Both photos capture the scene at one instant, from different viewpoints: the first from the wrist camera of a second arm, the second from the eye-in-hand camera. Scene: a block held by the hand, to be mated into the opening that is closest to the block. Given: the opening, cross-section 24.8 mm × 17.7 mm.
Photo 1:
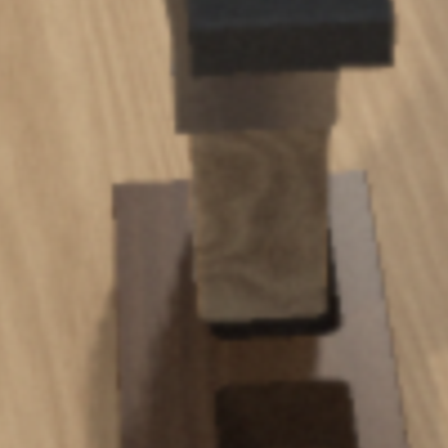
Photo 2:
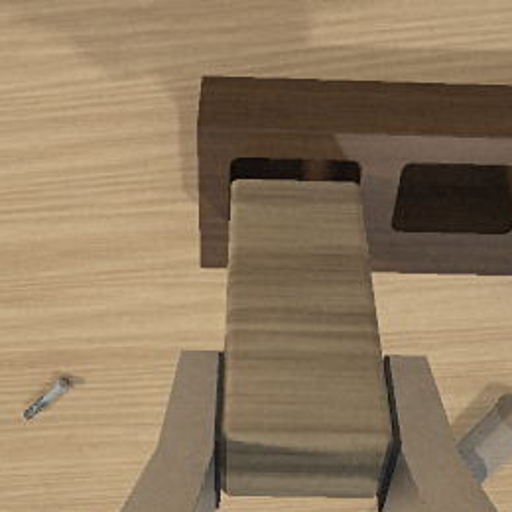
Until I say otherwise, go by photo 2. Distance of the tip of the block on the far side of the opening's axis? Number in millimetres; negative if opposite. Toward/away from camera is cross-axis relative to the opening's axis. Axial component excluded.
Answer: 2
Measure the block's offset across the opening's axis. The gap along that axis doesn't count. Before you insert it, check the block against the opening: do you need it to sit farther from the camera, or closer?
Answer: Closer
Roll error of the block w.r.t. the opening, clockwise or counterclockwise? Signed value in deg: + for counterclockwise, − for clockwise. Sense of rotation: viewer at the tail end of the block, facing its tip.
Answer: 0
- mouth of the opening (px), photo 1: (270, 268)
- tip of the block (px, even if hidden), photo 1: (256, 257)
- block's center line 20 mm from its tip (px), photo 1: (255, 150)
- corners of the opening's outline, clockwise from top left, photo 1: (200, 207), (326, 200), (344, 334), (210, 341)
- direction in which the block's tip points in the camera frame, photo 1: [0.00, 0.77, 0.64]
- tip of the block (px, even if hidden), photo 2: (293, 211)
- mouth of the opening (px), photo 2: (293, 195)
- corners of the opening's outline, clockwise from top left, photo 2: (229, 156), (363, 160), (352, 230), (229, 227)
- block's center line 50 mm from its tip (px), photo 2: (302, 436)
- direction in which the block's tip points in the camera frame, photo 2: [0.00, -0.69, 0.73]
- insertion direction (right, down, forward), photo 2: [0.00, -0.69, 0.73]
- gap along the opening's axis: 2 mm
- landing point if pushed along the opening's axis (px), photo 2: (293, 202)
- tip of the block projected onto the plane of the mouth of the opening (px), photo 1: (256, 269)
